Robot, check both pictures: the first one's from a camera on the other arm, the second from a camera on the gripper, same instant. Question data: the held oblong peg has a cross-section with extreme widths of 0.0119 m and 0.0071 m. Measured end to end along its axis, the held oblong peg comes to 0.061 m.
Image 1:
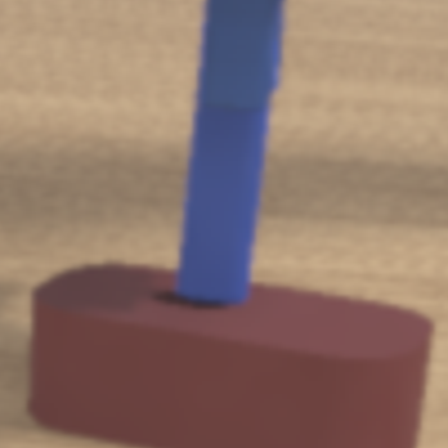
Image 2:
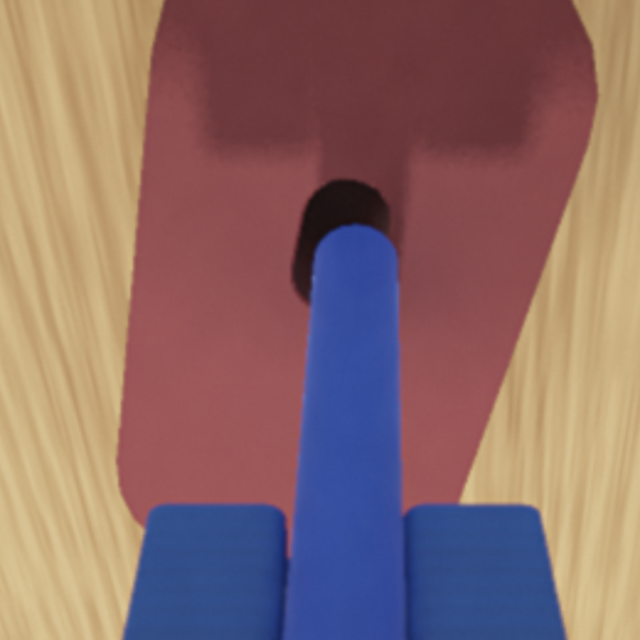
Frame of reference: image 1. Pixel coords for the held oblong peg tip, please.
(211, 298)
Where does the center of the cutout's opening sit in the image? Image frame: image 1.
(191, 300)
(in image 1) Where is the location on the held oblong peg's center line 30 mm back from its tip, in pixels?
(231, 113)
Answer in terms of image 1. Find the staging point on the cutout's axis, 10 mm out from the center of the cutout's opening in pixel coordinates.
(195, 240)
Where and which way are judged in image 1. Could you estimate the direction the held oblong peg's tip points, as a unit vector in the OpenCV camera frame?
[-0.09, 0.89, 0.44]
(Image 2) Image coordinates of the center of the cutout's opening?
(340, 249)
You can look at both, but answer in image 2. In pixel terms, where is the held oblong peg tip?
(355, 284)
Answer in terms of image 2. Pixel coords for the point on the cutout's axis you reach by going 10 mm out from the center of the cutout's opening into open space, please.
(339, 308)
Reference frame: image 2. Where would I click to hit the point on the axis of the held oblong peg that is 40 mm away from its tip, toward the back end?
(345, 618)
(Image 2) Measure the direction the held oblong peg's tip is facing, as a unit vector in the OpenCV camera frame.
[0.02, -0.71, 0.70]
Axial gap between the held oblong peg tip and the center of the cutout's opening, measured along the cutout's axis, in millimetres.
0.3 mm
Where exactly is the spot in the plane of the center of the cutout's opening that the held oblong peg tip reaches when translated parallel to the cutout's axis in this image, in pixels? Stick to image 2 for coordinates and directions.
(355, 282)
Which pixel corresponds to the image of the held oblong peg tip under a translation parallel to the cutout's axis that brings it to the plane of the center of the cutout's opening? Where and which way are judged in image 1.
(211, 300)
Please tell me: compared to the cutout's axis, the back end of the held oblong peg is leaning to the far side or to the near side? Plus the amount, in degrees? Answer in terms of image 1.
near side, 1.2 deg
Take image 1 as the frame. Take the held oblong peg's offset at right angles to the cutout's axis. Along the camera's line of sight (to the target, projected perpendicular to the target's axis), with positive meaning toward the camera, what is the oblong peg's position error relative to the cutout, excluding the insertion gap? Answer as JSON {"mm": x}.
{"mm": -1.0}
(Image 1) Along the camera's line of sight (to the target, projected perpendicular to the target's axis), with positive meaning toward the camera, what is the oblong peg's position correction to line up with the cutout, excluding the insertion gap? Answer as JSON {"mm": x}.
{"mm": 1.0}
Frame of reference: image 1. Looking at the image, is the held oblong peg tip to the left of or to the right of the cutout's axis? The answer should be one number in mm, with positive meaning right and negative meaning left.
+3.2
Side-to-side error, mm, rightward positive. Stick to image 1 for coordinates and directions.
3.2 mm
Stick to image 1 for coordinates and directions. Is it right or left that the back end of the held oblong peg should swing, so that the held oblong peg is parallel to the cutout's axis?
left
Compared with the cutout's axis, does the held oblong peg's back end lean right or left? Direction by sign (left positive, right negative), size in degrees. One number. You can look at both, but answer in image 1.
-1.6
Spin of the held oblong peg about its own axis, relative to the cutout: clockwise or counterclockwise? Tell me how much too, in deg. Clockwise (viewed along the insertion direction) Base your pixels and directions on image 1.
counterclockwise, 11.9 deg
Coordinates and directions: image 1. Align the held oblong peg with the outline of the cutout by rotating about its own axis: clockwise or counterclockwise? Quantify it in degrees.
clockwise, 11.9 deg
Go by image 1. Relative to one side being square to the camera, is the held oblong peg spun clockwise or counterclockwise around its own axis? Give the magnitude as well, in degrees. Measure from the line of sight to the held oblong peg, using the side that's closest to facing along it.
Can't tell exactly from this view: probably between 24.0 deg clockwise and 5.0 deg counterclockwise. A closer look or another angle would help.
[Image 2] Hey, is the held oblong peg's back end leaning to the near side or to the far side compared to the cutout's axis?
far side
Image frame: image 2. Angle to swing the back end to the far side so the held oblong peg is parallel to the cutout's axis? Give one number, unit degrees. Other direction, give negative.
-1.7
